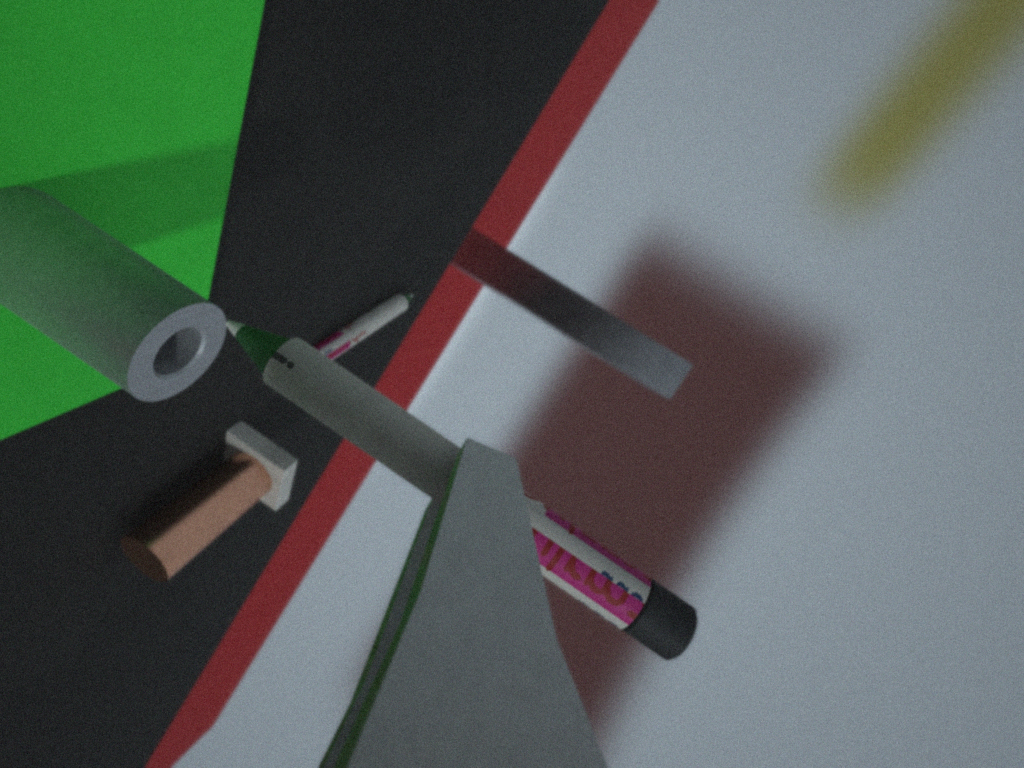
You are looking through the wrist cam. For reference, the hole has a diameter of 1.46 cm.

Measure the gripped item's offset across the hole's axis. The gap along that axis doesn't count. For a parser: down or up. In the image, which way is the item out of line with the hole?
up

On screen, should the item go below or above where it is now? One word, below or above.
below

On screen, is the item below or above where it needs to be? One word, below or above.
above
